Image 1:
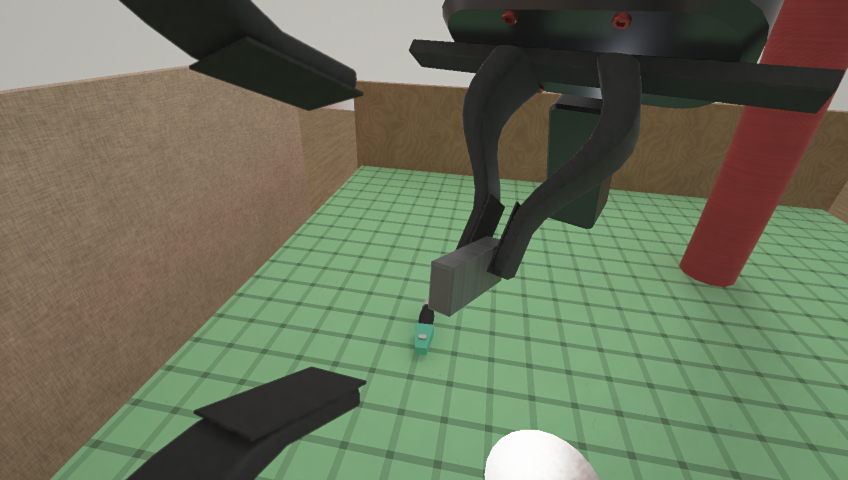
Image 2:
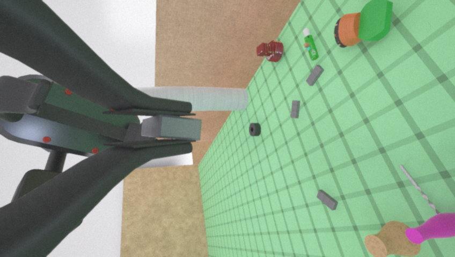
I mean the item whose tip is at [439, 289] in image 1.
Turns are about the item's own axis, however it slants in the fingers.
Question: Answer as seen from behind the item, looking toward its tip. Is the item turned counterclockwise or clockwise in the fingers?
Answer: clockwise
